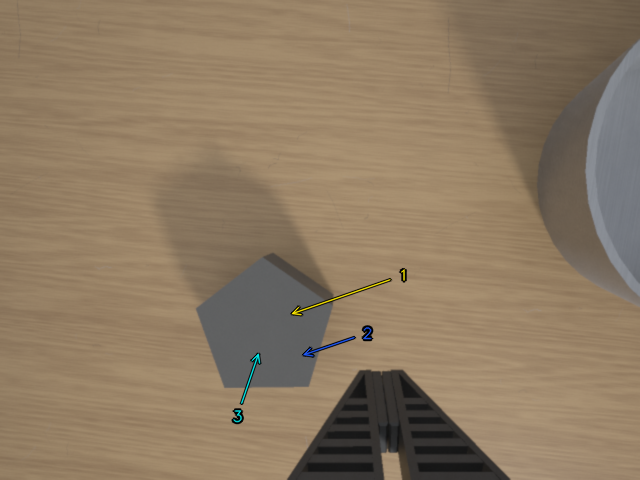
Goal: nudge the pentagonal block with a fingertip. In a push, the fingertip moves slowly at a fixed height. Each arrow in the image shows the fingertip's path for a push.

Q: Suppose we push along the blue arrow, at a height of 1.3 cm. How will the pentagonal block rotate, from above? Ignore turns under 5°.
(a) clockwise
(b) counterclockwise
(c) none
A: a
